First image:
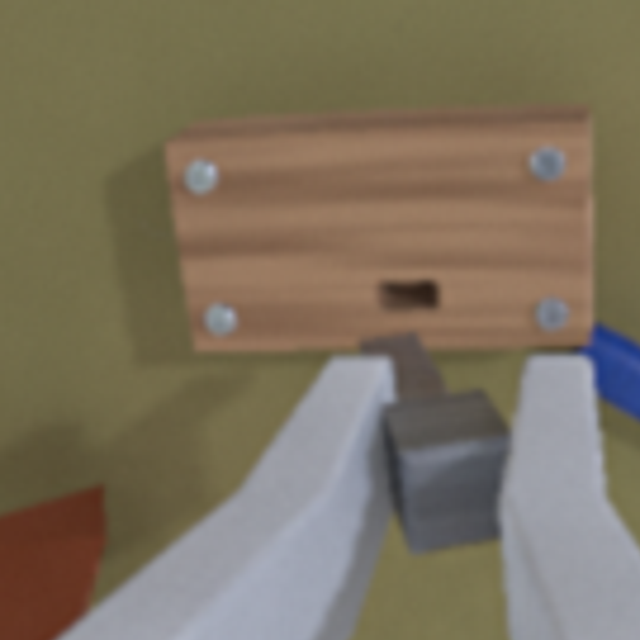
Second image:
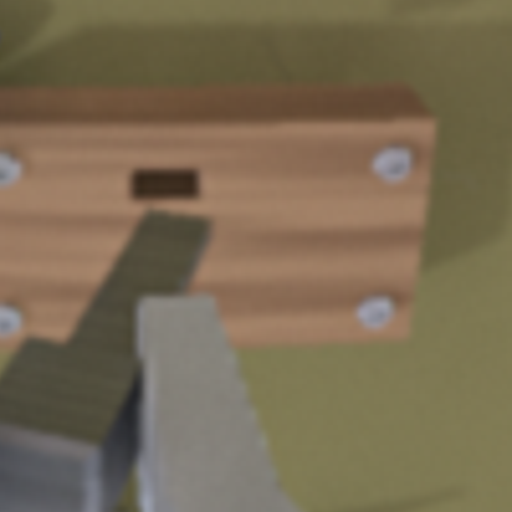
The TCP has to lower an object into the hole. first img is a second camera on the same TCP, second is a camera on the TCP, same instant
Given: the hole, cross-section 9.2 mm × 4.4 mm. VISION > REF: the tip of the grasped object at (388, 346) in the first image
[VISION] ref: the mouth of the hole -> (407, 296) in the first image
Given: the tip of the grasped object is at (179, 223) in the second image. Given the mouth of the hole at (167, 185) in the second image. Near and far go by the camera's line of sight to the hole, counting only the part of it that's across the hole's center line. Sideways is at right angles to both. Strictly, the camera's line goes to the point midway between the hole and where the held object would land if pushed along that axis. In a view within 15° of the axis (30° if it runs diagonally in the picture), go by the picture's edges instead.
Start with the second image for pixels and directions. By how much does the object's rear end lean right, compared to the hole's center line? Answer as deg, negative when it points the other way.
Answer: -20
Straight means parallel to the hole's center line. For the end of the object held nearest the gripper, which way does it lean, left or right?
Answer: left
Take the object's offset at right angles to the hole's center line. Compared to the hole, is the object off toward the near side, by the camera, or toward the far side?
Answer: Toward the near side, 2 mm.
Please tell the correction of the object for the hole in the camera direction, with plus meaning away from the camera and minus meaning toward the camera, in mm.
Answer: +2 mm
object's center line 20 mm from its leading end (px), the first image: (414, 400)
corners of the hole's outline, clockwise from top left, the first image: (375, 282), (437, 281), (439, 309), (378, 310)
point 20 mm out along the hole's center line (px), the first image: (380, 351)
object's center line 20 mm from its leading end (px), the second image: (127, 318)
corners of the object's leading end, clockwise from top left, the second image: (145, 206), (213, 216), (212, 241), (145, 230)
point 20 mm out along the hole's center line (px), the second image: (182, 261)
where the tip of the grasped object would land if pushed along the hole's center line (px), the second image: (168, 172)
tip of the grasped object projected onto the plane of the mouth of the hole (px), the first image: (407, 307)
